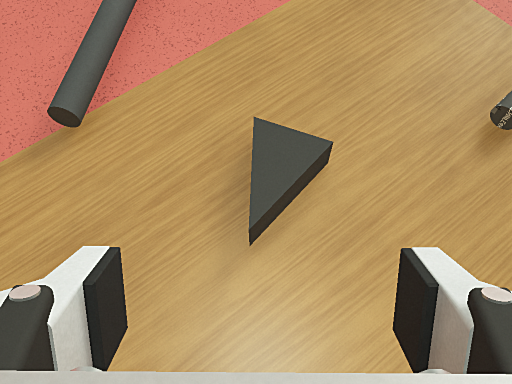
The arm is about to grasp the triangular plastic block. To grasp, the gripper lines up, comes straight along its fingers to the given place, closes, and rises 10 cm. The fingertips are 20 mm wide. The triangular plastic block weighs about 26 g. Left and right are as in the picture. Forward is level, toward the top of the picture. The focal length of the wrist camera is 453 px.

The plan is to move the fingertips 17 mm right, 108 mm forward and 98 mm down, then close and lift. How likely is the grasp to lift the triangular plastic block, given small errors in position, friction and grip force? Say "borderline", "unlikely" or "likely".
likely
